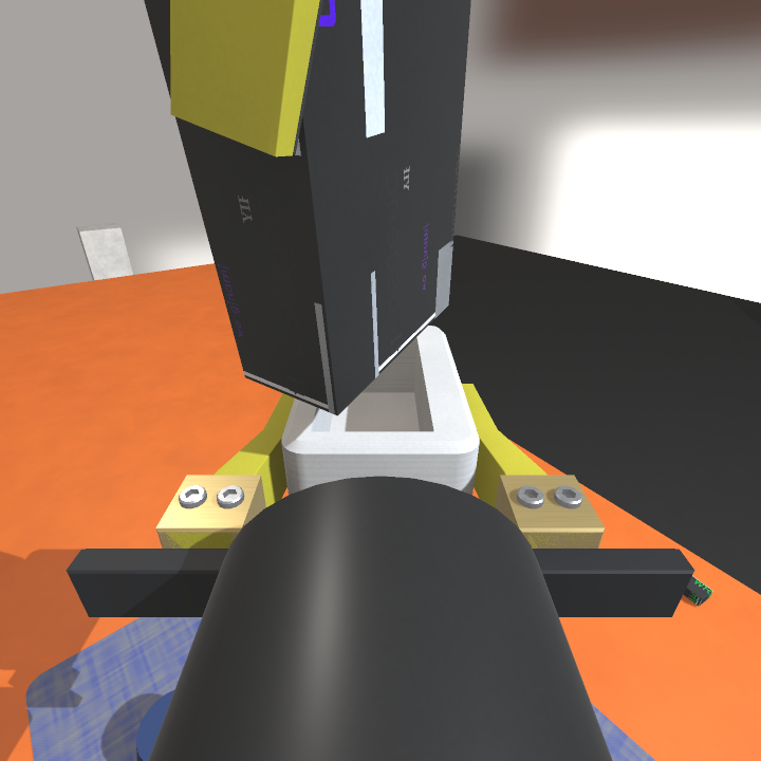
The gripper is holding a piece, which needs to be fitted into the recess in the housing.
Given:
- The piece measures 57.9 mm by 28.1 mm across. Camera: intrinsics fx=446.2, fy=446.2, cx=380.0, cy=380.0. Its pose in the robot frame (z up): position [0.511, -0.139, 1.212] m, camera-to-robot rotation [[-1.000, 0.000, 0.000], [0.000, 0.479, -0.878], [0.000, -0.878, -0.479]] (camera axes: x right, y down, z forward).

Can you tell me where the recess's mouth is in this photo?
(374, 374)
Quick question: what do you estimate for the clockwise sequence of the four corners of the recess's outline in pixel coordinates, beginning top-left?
(333, 336), (416, 336), (434, 431), (310, 431)
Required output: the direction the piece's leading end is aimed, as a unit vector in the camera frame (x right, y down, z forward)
[0.03, 0.79, 0.61]
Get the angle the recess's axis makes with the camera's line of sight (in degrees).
62 degrees
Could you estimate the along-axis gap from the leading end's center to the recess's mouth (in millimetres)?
15.6 mm
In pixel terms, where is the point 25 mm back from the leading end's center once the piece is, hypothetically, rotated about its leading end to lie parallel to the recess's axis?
(355, 246)
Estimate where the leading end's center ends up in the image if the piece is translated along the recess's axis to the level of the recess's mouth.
(359, 387)
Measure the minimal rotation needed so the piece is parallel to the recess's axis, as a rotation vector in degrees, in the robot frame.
[9, -2, 0]
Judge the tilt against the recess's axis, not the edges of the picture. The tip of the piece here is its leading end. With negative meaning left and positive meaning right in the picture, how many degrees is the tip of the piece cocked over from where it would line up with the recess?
2°
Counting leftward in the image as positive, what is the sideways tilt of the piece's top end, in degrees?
2°
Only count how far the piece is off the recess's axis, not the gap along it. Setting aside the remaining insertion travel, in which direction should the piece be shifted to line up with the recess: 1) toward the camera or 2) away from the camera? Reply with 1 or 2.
2
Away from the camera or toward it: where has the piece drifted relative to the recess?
Toward it
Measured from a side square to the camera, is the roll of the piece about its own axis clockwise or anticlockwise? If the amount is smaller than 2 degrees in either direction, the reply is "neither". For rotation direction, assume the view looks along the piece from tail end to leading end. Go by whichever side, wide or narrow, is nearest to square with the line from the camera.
clockwise
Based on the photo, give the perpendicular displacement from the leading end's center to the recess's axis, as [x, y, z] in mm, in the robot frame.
[-4.2, -8.0, 0.0]
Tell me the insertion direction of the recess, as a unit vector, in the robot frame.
[0.00, 0.00, -1.00]
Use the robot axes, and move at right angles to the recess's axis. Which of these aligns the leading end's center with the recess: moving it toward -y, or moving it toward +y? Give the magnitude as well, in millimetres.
-y, 8.0 mm
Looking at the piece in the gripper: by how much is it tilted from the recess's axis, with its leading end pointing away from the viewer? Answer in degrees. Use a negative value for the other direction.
9
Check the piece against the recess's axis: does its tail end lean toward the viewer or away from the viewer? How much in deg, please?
toward, 9 degrees
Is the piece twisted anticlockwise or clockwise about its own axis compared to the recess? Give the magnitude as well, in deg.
clockwise, 32 degrees
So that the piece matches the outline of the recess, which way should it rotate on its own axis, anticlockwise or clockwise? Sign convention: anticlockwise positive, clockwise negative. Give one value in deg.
32
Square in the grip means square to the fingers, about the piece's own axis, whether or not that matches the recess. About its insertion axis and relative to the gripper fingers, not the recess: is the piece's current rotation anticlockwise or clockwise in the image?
clockwise
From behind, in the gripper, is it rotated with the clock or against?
with
